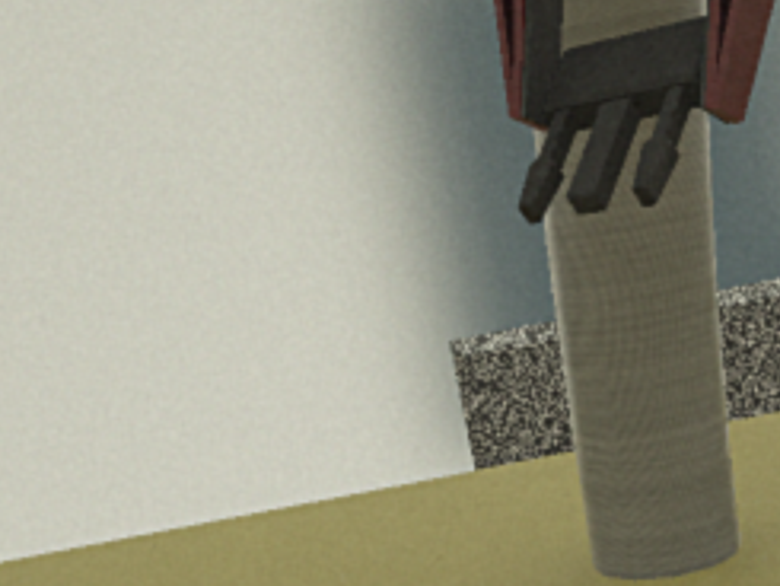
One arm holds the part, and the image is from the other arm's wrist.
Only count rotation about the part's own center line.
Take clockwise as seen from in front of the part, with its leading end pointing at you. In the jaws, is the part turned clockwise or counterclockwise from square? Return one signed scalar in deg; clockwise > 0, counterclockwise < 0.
-9
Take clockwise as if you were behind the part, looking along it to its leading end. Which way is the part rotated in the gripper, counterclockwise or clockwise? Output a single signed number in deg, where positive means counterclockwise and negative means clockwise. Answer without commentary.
-9
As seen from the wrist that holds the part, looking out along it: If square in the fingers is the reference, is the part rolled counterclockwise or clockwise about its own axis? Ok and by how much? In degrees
clockwise, 9°
